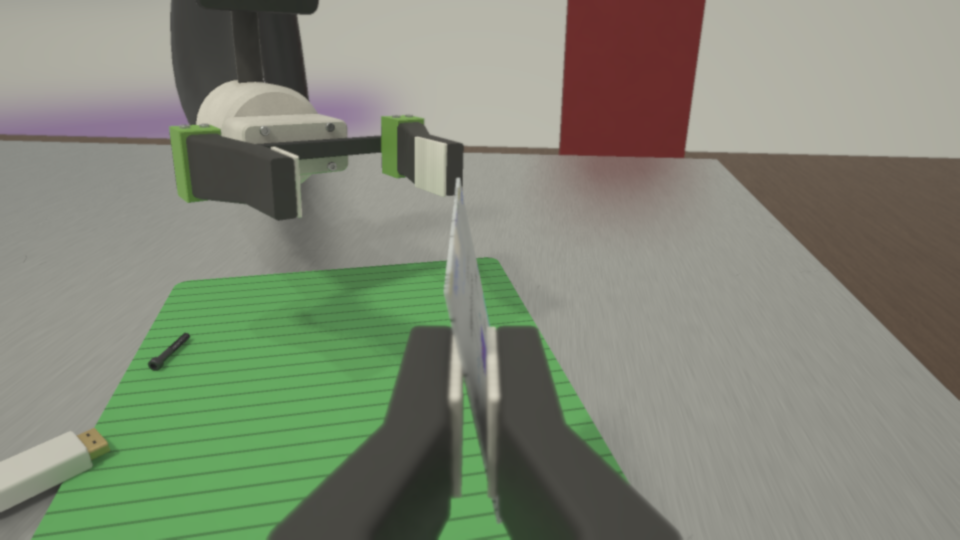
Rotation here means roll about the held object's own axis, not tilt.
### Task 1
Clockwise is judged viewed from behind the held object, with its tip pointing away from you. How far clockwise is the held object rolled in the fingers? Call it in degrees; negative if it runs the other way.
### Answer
-11
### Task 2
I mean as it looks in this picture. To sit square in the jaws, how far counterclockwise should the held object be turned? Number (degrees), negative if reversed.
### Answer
-11
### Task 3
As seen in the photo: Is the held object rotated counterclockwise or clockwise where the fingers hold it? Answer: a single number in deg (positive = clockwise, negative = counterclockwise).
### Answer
-11
